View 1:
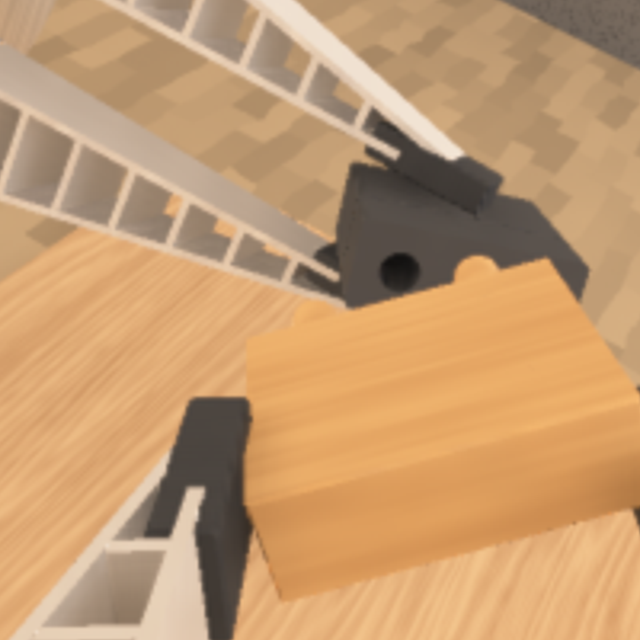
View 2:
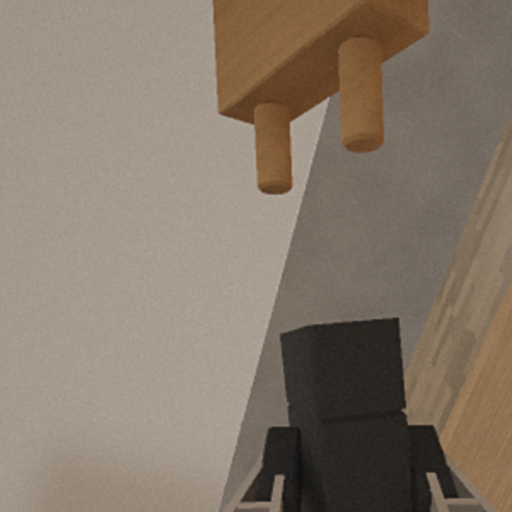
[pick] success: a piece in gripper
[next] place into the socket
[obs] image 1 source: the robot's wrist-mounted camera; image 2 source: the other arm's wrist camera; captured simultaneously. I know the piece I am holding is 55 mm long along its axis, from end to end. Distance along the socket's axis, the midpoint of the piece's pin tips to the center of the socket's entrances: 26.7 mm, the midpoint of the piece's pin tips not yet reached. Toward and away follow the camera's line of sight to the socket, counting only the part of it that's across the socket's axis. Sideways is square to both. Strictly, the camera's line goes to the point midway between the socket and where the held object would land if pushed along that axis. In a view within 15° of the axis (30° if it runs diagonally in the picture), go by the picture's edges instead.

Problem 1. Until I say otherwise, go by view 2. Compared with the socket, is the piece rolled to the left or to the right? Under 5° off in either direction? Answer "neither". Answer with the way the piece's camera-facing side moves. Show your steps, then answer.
Across its tip, its midline runs from (299, 166) to (329, 174)
Matched to the socket, that would run from (296, 169) to (333, 171)
So it's rolled about 27° to the right
Answer: right
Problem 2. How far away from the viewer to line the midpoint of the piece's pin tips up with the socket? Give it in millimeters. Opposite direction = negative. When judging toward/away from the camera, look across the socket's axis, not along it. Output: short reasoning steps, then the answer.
View 2: tip at (314, 170), socket at (330, 327)
View 1: tip at (395, 297), socket at (467, 286)
Let g be the gap along the axis, d the offset away from view 2's camera, and s the offset to the right in view 2
s ≈ -0.1 mm
In view 2 it looks 27.2 mm out along the axis: 1.0 g - 0.03 d = 27.2
In view 1 it looks -3.3 mm out along the axis: 0.34 g + 0.73 d + 0.59 s = -3.3
Solving: g = 26.7 mm, d = -16.9 mm
Answer: 16.9
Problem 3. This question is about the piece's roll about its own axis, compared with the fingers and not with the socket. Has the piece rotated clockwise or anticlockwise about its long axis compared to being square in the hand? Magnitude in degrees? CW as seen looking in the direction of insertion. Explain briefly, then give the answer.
Across its tip, its midline runs from (299, 166) to (329, 174)
Square in the fingers, that would run from (297, 167) to (331, 172)
So it's rolled about 12° anticlockwise
Answer: anticlockwise, 12°
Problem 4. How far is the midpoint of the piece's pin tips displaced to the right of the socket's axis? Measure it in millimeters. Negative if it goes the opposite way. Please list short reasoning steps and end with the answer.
Tip at (314, 170), socket at (330, 327)
Gap along the axis ≈ 26.7 mm
Pushed straight in, it lands at (329, 324)
Its miss has a component of 0.6 px to the left
Scale that way ≈ 5.15 px/mm
Offset = 0.6 / 5.15 = 0.1 mm
Answer: -0.1
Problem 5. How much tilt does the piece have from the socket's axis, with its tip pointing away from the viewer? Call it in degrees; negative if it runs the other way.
-4
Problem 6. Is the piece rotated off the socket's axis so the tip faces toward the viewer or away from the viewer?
toward
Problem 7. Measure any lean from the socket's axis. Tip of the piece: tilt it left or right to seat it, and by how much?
Right by 3°
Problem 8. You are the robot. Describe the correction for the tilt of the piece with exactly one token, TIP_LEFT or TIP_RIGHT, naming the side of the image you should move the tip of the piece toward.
TIP_RIGHT
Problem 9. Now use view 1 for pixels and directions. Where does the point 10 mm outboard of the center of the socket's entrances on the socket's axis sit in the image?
(476, 304)
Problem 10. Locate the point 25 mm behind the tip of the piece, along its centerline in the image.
(418, 372)
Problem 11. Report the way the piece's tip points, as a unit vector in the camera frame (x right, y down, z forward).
[-0.13, -0.44, 0.89]
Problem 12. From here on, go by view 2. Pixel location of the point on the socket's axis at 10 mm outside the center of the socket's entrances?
(325, 278)
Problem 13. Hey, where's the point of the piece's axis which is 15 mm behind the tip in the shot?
(311, 81)
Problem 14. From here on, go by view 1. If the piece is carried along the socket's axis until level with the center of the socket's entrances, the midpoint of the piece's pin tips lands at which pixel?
(382, 248)
